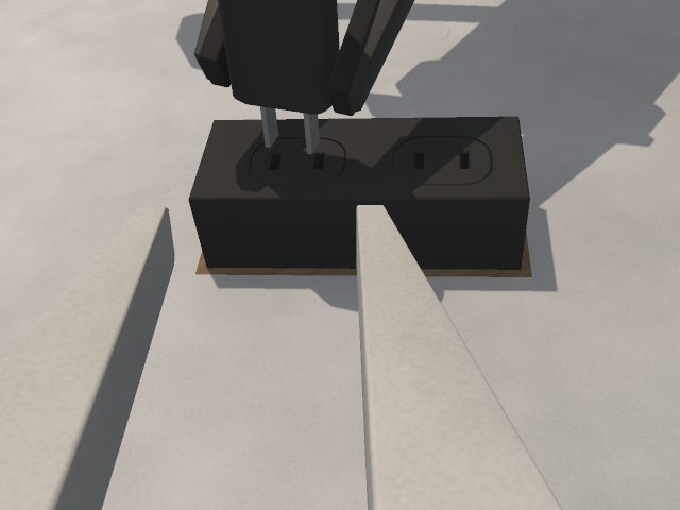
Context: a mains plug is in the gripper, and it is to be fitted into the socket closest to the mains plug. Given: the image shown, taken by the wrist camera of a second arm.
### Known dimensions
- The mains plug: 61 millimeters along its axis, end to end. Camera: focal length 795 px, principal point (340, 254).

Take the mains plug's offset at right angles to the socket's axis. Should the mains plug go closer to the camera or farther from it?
Closer
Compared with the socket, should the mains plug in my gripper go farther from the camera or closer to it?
It should go closer to the camera.
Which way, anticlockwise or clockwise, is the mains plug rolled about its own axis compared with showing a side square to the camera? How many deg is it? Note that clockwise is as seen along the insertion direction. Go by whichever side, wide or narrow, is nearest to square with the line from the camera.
25 degrees clockwise
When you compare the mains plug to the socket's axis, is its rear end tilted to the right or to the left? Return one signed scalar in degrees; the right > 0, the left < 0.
+1
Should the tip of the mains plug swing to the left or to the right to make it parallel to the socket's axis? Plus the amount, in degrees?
1 degree right
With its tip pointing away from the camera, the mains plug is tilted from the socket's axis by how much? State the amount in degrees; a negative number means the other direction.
-2
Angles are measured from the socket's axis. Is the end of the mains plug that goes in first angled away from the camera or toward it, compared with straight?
toward
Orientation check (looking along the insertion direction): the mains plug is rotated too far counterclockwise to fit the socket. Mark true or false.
False
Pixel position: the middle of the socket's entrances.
(297, 160)
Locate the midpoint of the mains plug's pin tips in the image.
(292, 145)
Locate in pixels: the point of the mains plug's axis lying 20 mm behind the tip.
(286, 83)
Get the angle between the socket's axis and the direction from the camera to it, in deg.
52
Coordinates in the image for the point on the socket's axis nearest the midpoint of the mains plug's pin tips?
(296, 148)
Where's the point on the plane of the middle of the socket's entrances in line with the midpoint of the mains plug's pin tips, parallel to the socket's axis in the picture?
(294, 158)
